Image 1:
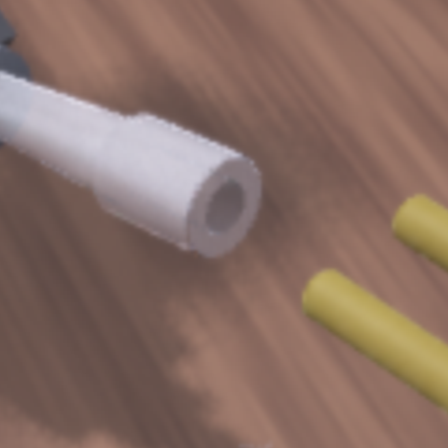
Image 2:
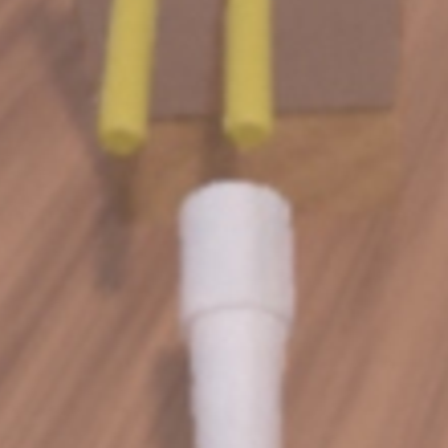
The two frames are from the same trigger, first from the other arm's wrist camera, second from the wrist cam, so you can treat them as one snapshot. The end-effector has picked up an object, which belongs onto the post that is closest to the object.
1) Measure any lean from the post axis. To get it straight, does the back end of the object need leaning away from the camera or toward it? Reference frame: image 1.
Toward the camera
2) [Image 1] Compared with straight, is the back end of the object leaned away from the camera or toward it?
Away from the camera
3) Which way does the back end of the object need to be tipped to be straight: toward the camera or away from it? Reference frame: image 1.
The back end needs to be tipped toward the camera.
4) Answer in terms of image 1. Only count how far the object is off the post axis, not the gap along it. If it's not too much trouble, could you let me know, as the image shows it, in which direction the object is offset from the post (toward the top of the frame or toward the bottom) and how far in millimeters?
Toward the top of the frame, 2.2 mm
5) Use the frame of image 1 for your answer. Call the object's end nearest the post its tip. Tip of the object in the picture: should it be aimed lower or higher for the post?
lower
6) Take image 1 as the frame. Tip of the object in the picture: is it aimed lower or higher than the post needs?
higher
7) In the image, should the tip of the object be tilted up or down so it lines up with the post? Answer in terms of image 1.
down
